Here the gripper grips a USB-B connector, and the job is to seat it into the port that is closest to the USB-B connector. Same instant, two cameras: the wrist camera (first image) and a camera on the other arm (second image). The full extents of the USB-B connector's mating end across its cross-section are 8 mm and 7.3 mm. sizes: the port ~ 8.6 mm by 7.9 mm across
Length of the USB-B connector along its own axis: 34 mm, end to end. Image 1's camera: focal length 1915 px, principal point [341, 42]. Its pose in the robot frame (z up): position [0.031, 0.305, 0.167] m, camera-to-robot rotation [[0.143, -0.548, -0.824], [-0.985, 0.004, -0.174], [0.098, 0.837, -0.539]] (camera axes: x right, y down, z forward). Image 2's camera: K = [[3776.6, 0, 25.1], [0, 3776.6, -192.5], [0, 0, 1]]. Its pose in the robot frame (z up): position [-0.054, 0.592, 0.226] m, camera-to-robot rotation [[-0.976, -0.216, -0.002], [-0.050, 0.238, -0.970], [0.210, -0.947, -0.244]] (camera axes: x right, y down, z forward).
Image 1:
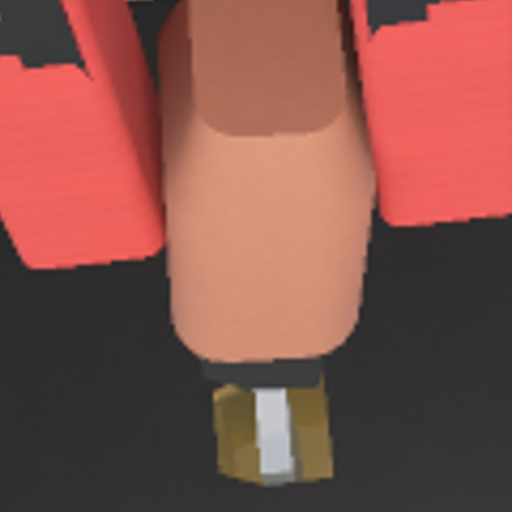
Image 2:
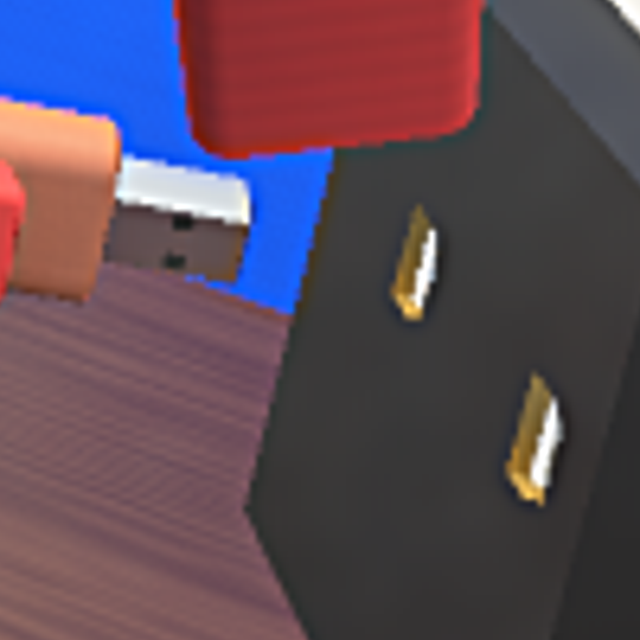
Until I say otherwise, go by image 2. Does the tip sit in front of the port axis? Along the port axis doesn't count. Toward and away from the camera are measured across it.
No
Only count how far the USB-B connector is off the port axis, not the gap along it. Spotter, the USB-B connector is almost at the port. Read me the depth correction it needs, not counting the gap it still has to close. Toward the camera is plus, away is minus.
+0.8 mm
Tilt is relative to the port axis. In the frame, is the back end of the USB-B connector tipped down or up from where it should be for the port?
up
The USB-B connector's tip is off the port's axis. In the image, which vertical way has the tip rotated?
Down
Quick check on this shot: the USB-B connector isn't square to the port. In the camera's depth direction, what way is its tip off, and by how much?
Toward the camera, 7°
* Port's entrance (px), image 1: [272, 425]
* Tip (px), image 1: [257, 333]
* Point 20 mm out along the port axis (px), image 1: [236, 307]
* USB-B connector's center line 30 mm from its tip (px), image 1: [265, 84]
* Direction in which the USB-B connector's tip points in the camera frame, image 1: [-0.05, 0.54, 0.84]
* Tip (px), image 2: [240, 238]
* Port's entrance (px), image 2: [416, 266]
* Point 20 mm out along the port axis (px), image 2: [194, 235]
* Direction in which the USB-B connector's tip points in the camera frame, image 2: [0.98, 0.19, 0.09]
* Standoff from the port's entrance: 15.7 mm
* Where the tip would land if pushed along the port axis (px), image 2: [414, 262]
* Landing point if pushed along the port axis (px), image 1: [283, 423]
